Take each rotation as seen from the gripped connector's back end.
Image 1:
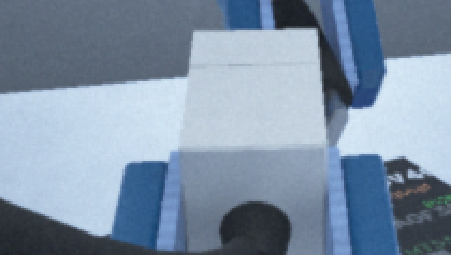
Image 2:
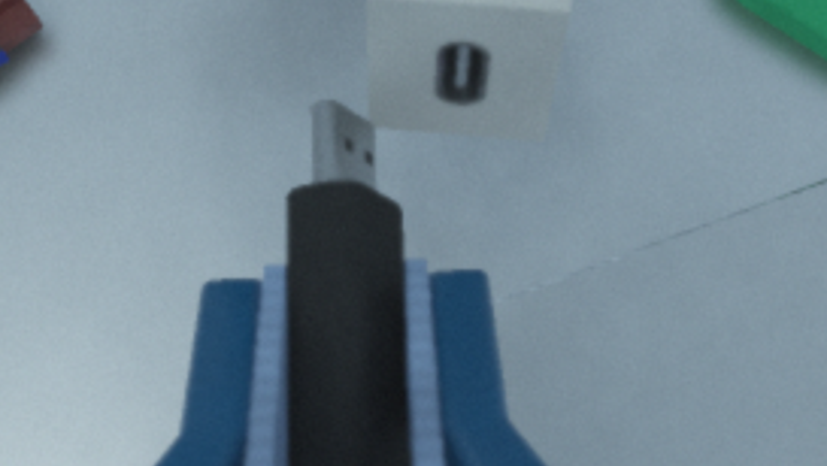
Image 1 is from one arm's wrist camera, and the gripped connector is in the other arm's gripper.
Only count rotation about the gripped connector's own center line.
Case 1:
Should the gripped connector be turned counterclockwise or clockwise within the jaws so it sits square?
Clockwise
